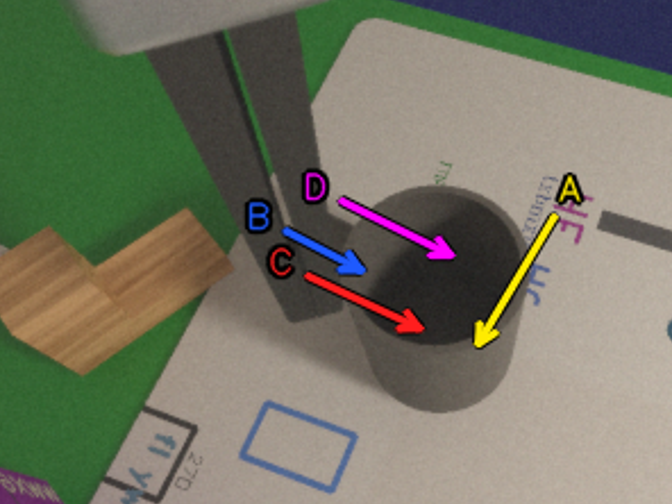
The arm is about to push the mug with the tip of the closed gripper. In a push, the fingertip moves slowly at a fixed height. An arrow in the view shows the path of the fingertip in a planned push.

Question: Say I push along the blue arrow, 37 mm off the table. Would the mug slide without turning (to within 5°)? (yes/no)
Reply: yes
